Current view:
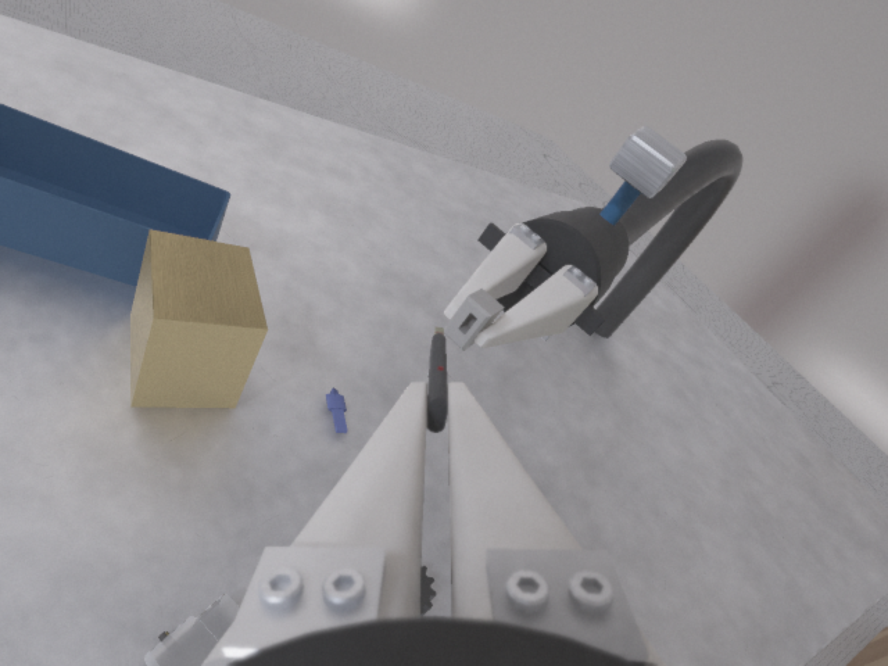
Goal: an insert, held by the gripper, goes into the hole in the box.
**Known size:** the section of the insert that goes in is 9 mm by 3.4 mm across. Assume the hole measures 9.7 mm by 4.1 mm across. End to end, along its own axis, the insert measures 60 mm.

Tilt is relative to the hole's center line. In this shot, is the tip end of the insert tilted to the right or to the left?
It's tilted to the left.
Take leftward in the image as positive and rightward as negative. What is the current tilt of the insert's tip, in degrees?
27°
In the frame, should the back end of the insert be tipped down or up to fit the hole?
up
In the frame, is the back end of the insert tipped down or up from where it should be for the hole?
down
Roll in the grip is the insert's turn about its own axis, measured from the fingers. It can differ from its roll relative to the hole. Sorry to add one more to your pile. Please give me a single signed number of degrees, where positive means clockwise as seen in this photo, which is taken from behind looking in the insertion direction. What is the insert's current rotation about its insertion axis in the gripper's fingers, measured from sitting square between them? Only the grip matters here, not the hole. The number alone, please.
8
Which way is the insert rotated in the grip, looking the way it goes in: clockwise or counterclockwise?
clockwise
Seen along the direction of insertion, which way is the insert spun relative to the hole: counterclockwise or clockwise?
It's spun counterclockwise.
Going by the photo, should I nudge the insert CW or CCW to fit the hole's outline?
Nudge it 26° CW.
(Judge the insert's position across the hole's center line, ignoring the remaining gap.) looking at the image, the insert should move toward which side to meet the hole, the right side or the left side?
the right side
